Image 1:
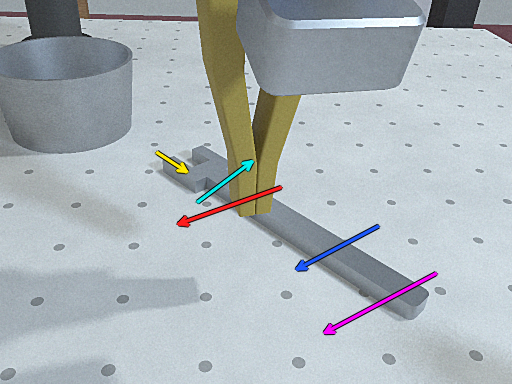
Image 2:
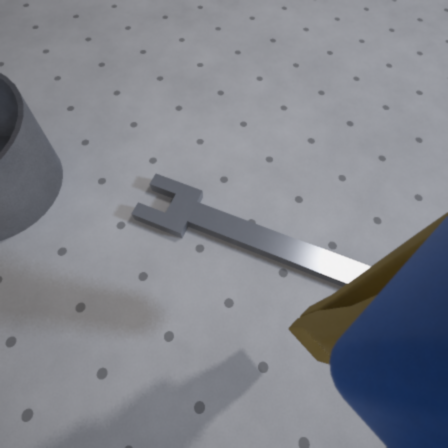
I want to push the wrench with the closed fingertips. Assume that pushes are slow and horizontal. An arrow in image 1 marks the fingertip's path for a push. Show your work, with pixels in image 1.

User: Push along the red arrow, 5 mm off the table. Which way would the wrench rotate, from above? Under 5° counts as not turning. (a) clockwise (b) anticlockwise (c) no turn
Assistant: Center of mass: [268, 211]
Path: [280, 187] to [179, 223]
Looking along the push, its line passes 21 mm right of the center of mass.
Pushing on the right turns it counterclockwise.
Answer: b
